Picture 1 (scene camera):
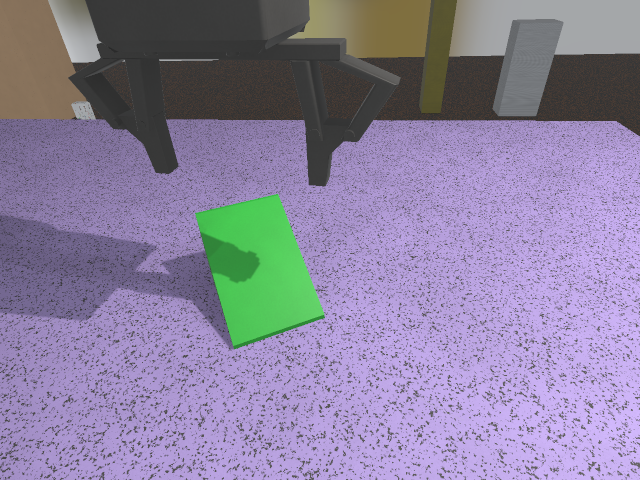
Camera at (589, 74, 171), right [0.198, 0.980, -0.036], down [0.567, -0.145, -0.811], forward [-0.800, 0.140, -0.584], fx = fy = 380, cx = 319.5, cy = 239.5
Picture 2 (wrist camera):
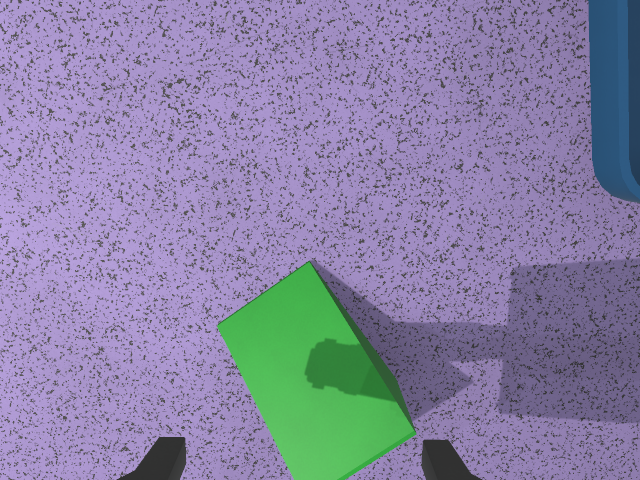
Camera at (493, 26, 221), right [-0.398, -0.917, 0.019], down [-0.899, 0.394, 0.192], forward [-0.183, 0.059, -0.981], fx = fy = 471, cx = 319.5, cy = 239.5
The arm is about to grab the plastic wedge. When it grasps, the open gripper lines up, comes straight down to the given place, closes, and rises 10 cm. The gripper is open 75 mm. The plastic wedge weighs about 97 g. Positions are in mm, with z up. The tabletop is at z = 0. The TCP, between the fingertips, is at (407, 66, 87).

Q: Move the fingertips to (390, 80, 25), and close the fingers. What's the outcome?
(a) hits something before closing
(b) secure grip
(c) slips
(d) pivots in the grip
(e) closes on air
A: a

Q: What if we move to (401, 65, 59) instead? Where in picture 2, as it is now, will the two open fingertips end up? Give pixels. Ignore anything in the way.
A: (216, 416) and (414, 418)
